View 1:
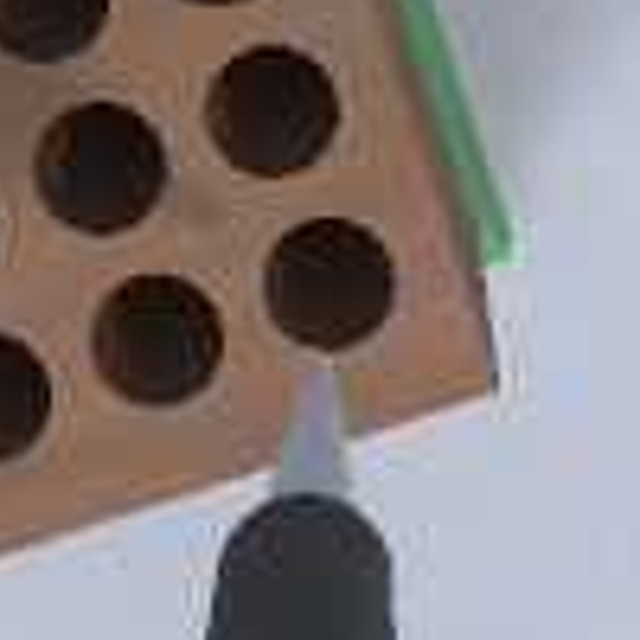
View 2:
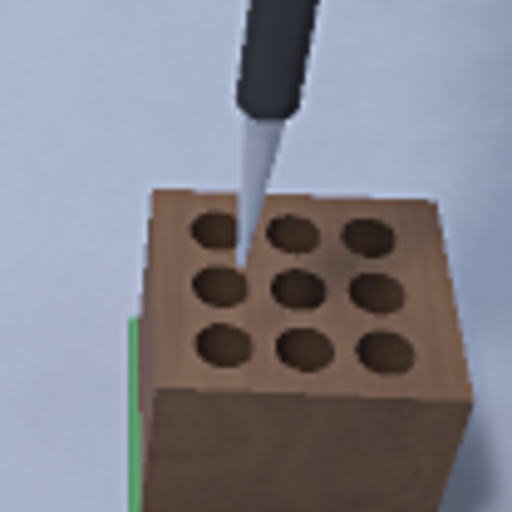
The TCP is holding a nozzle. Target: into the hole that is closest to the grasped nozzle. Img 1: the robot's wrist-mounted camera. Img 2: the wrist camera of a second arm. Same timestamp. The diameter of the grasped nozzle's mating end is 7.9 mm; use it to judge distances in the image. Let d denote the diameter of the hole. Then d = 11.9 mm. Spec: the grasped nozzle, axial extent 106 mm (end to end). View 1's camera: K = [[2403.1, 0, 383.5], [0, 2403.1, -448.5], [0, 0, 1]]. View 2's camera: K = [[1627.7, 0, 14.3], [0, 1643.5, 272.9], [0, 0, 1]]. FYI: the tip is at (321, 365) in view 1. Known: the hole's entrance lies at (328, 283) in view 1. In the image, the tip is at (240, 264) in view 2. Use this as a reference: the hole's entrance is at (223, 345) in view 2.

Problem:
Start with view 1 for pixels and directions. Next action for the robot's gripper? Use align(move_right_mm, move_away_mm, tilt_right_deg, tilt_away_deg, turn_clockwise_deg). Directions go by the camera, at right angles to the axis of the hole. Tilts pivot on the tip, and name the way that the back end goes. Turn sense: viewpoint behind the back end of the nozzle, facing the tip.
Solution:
align(0.0, 0.7, 0, 0, 0)
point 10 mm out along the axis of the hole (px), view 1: (325, 320)
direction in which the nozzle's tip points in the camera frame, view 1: [0.00, 0.00, 1.00]
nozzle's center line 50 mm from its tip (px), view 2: (275, 52)
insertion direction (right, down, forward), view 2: [-0.01, 0.69, 0.72]
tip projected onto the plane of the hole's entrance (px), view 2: (227, 346)
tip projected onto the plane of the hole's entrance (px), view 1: (328, 275)
